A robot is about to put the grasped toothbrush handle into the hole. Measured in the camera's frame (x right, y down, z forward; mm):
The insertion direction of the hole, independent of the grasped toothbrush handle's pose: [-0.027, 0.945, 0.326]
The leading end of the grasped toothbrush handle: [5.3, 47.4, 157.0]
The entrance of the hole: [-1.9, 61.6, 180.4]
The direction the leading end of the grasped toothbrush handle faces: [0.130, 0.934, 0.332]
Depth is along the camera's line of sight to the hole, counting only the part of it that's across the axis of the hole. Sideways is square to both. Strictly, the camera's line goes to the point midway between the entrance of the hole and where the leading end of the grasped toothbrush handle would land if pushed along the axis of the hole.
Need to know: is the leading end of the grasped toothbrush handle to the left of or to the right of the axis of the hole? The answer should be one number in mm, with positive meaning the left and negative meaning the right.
-7.2

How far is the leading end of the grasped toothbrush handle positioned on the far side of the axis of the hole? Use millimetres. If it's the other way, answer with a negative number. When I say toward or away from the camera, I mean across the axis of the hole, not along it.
-17.2

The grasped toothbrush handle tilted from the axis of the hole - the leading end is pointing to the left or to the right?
Right

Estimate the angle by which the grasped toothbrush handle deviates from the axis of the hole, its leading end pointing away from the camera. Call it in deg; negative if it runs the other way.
+1
